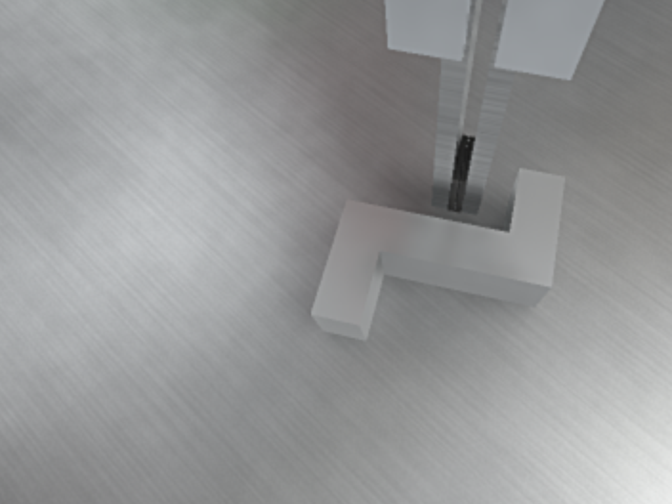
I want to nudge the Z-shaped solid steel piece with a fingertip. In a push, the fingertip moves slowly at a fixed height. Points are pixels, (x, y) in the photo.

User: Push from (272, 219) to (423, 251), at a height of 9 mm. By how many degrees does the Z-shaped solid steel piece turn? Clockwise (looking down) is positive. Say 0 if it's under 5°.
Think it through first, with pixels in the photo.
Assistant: In the photo, it goes mostly right.
The center of mass is at (443, 254).
The push's line passes through the center of mass.
Pushing right, through the center of mass, slides it with almost no turn.
Answer: 0
